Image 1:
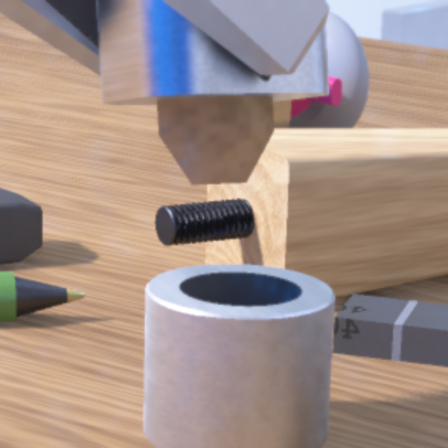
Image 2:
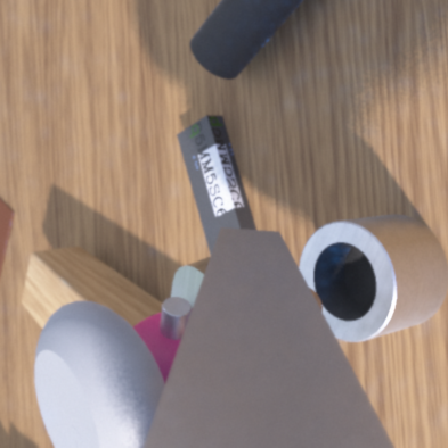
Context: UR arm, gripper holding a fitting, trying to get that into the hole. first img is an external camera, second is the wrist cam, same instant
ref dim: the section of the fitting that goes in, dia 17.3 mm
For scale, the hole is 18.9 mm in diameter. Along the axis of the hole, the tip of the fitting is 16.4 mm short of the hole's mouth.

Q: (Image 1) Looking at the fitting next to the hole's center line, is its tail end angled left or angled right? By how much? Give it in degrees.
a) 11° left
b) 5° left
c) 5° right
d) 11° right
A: b

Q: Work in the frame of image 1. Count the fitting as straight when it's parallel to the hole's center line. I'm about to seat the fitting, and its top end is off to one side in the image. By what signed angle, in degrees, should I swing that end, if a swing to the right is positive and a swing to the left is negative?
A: 5°

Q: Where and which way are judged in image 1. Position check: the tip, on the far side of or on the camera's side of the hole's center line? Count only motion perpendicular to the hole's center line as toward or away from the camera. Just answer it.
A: camera's side

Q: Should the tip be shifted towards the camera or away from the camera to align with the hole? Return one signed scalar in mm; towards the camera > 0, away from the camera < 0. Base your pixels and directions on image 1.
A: -0.7

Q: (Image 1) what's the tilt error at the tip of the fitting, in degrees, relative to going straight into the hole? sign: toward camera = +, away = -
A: +13°

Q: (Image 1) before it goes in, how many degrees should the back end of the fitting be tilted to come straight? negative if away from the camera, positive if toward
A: +13°
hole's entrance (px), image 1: [241, 288]
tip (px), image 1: [219, 184]
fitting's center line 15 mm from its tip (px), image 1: [214, 82]
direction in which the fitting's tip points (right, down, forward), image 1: [0.04, 0.99, 0.13]
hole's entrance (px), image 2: [343, 281]
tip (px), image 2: [309, 304]
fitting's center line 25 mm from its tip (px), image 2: [222, 344]
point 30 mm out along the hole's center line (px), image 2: [258, 299]
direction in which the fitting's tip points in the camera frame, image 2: [0.78, -0.21, 0.59]
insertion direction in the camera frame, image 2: [0.72, -0.01, 0.70]
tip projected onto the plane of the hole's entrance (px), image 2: [353, 293]
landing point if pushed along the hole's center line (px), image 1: [216, 289]
